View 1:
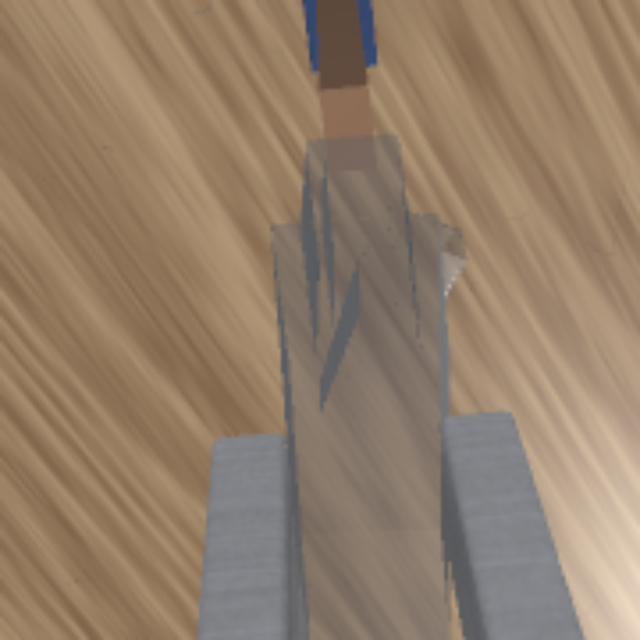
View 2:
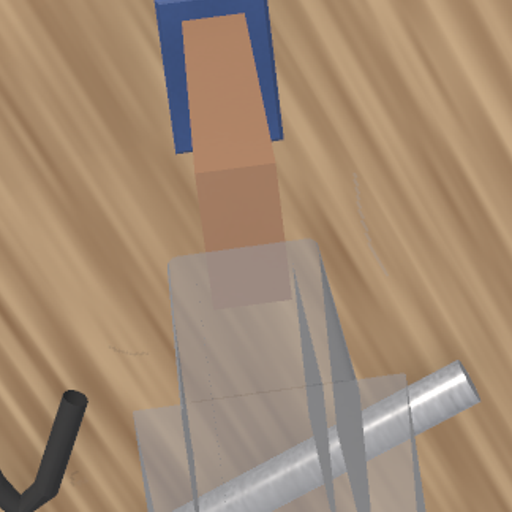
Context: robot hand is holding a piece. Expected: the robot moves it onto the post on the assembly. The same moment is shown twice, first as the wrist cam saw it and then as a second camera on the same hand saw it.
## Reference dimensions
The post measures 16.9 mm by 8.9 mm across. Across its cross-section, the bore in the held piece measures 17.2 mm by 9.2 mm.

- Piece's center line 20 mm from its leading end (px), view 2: (278, 483)
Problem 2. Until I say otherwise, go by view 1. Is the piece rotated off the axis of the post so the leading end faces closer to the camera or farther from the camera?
Farther
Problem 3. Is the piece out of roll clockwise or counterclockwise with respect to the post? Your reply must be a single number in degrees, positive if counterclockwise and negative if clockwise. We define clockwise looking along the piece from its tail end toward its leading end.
0
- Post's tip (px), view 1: (348, 129)
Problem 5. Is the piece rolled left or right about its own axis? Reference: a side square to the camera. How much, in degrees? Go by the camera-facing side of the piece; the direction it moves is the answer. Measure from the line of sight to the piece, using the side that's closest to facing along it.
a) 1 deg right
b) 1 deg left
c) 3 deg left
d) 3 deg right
c
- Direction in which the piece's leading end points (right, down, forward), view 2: [-0.07, -0.31, 0.95]
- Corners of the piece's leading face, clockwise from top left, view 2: (165, 256), (317, 235), (337, 434), (193, 454)
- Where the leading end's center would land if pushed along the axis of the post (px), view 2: (238, 238)
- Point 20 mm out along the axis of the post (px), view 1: (353, 191)
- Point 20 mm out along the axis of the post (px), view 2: (258, 333)
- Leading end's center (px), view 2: (253, 347)
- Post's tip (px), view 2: (244, 237)
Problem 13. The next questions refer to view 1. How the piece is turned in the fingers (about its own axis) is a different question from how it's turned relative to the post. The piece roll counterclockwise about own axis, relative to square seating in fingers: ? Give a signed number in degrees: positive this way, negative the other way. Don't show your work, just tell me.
0
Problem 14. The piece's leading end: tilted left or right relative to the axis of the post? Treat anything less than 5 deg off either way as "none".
none
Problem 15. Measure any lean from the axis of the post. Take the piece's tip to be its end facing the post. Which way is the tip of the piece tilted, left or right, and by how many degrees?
Right, 2 degrees
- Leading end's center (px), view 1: (358, 199)
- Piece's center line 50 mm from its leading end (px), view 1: (367, 452)
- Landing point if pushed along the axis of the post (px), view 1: (351, 129)
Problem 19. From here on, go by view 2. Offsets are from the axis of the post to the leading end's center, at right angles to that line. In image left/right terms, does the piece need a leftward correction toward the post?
No
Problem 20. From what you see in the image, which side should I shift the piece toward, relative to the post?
The right
